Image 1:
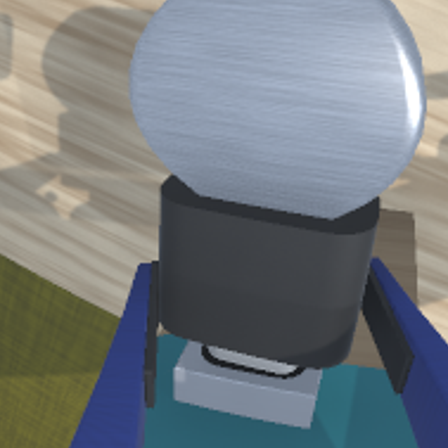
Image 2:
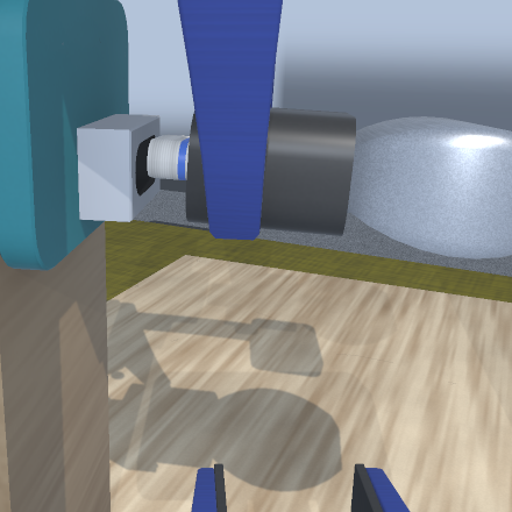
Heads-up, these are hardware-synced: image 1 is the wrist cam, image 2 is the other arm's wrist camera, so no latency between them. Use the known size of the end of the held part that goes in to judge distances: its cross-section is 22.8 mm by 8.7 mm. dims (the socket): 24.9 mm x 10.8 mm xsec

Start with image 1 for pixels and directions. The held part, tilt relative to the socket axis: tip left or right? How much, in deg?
1.1° left
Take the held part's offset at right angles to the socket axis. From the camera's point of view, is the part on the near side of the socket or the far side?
The near side.
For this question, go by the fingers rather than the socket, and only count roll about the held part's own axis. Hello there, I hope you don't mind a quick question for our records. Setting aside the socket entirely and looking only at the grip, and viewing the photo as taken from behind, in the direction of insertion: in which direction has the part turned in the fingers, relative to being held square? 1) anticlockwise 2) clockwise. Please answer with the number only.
2
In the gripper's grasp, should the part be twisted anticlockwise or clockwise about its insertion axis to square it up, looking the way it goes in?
Anticlockwise
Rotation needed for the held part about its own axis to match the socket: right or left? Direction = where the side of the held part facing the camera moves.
Right
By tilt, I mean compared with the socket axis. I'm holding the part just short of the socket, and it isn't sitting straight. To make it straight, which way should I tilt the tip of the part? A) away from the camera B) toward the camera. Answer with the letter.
A
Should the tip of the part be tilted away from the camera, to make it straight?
Yes
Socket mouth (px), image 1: (253, 356)
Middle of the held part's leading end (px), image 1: (253, 355)
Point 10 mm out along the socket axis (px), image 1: (257, 325)
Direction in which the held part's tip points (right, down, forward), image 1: [-0.03, 0.96, 0.27]
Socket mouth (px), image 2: (147, 164)
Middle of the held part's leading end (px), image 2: (156, 155)
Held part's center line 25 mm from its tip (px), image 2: (264, 163)
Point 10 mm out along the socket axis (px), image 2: (189, 166)
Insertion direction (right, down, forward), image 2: [-0.99, -0.06, 0.14]
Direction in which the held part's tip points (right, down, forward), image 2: [-0.99, -0.10, 0.14]
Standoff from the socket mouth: 2 mm
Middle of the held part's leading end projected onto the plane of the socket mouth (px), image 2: (147, 154)
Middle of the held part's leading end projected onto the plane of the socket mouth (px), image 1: (252, 362)
